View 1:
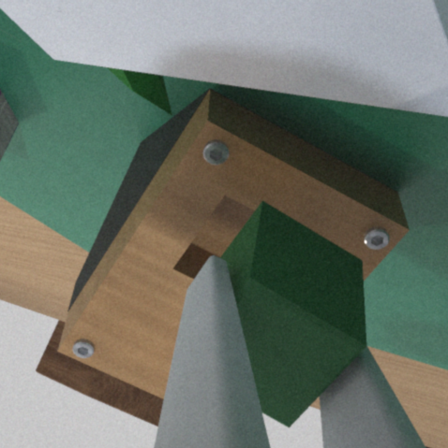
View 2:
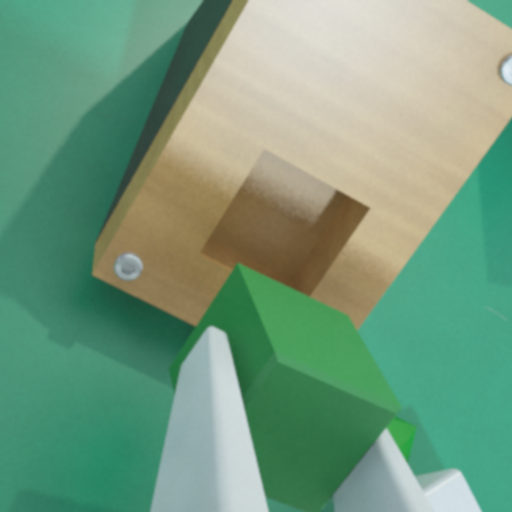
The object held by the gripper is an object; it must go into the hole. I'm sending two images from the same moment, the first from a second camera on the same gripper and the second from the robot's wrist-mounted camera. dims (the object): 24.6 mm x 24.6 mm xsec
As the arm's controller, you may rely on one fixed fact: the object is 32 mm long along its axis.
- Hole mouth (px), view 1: [242, 255]
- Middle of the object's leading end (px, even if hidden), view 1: [280, 269]
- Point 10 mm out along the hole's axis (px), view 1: [242, 279]
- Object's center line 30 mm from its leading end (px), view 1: [270, 354]
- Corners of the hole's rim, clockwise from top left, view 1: [224, 195], [314, 241], [258, 310], [172, 268]
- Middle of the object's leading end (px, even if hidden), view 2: [256, 339]
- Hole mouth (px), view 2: [283, 231]
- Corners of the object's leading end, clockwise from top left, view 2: [237, 266], [339, 314], [274, 405], [174, 363]
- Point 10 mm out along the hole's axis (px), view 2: [290, 249]
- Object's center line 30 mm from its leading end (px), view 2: [295, 436]
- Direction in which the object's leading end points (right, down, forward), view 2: [-0.11, -0.50, 0.86]
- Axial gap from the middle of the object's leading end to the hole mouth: 22.9 mm
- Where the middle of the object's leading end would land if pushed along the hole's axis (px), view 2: [244, 289]
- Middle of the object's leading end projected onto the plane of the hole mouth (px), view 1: [276, 212]
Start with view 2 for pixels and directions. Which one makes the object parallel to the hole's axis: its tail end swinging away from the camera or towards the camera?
Towards
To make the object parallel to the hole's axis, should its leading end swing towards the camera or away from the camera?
Away
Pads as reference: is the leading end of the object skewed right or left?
Left
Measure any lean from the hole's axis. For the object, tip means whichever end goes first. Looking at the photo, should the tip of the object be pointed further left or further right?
It should be pointed further right.
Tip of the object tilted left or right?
Left
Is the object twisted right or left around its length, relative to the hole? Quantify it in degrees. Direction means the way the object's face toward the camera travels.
0 degrees
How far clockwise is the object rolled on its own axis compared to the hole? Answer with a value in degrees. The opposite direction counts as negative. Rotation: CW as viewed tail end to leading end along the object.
0
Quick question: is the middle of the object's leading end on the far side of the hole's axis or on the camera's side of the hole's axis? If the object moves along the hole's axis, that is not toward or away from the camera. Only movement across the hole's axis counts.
Far side
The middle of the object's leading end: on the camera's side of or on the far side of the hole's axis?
Far side
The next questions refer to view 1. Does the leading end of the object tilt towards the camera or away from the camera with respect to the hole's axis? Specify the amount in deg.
Away, 4 degrees
